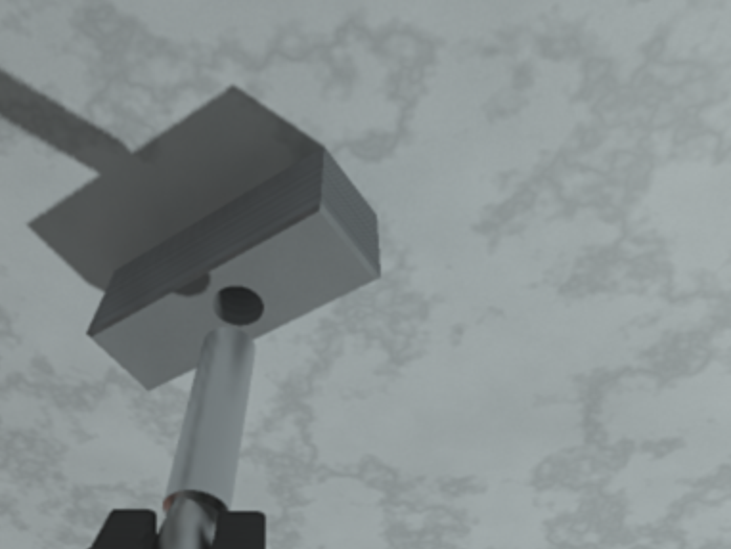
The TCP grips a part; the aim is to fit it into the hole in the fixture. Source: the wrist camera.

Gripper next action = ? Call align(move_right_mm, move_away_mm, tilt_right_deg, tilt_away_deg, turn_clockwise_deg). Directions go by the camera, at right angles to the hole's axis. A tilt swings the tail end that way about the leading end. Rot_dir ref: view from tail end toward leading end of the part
align(0.1, 0.0, 0, 0, 0)
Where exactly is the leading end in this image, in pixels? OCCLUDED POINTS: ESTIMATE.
(229, 343)
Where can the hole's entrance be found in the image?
(238, 306)
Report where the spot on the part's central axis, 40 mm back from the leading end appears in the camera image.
(197, 504)
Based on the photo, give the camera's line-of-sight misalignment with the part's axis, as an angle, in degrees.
44.5°
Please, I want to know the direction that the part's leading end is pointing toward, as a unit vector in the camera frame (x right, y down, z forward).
[0.09, -0.53, 0.84]
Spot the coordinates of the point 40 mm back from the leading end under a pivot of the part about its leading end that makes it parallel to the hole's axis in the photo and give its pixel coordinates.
(197, 504)
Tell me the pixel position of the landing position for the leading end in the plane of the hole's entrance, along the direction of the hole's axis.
(237, 306)
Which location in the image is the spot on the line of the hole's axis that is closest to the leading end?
(230, 343)
